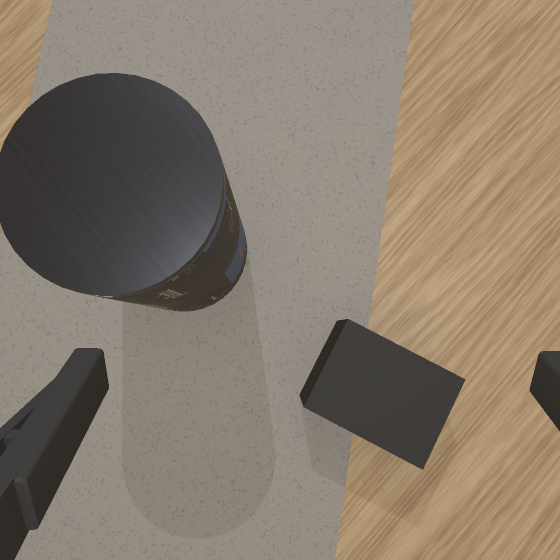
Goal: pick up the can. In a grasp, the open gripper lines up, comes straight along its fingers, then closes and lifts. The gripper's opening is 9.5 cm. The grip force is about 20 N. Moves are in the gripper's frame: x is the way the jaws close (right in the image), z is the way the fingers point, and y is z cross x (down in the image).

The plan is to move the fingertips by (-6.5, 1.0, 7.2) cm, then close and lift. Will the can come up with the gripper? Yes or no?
No
